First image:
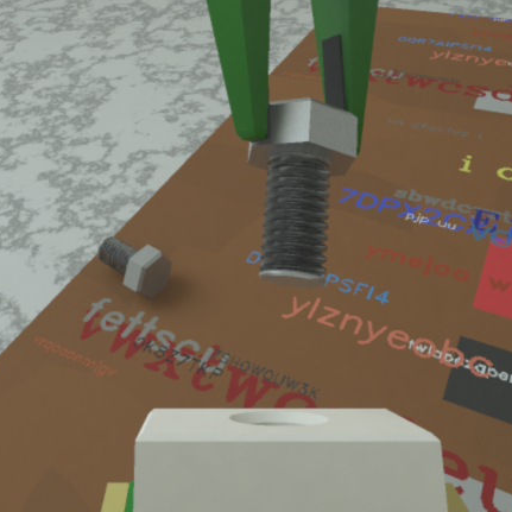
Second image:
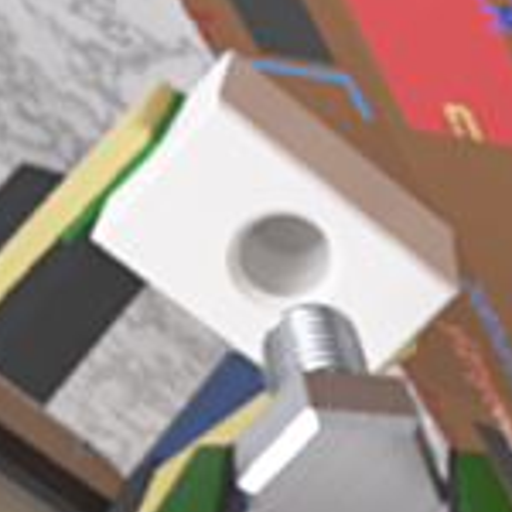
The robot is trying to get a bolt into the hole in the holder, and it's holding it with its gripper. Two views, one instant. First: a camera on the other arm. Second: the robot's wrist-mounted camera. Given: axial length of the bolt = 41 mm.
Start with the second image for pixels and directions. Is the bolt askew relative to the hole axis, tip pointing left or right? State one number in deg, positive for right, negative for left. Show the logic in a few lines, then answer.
Tip at (309, 344)
30 mm back along its center line: (336, 452)
If it were straight, that would be at (300, 453)
The difference has a component of 35.3 px right
At about 7.28 px/mm, that's 35.3 / 7.28 = 4.8 mm
Its tail end leans asin(4.8 / 30) = 9° that way, so its tip points left
Answer: -9
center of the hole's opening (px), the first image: (278, 418)
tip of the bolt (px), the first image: (292, 281)
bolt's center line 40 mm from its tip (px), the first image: (302, 121)
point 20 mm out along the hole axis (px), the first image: (274, 318)
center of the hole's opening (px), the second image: (284, 261)
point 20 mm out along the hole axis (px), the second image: (277, 316)
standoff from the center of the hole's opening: 27.8 mm
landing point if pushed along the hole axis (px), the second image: (316, 264)
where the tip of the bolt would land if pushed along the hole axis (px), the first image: (297, 415)

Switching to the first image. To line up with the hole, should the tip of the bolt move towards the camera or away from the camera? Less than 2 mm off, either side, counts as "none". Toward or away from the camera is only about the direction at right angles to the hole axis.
towards

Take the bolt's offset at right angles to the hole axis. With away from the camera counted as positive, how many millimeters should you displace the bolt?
-3.8 mm
